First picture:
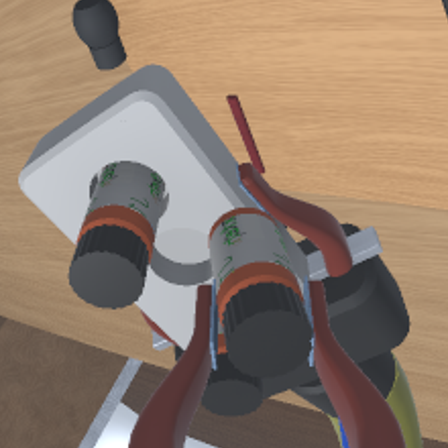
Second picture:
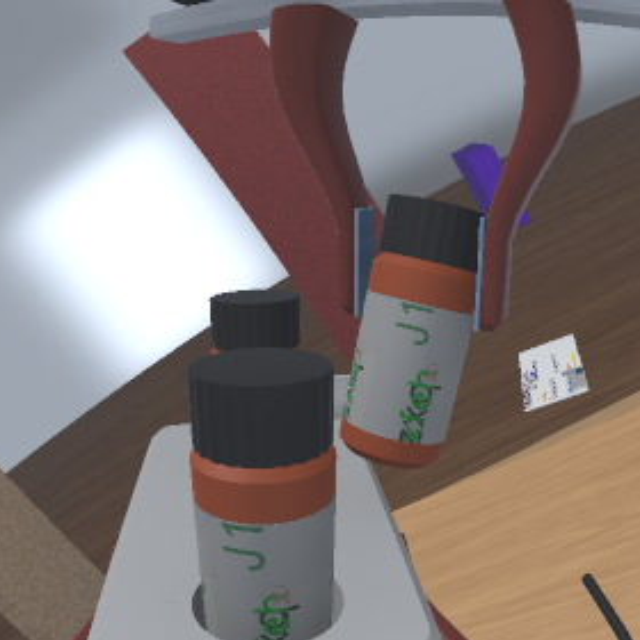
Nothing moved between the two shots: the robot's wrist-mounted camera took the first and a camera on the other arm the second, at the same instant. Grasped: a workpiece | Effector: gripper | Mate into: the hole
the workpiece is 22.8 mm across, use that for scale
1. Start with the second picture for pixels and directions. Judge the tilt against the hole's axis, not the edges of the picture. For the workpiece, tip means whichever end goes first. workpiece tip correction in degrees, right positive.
10

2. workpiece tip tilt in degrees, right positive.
-10

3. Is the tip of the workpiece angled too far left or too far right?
Too far left

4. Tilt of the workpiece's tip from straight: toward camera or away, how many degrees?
Toward, 5°

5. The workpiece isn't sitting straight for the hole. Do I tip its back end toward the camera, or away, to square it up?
Toward

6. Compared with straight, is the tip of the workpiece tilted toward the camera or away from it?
The tip is tilted 5° toward the camera.

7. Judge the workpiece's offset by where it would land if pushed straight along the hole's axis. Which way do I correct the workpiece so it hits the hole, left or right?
left

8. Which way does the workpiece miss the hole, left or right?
right

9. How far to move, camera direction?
7.9 mm toward the camera.
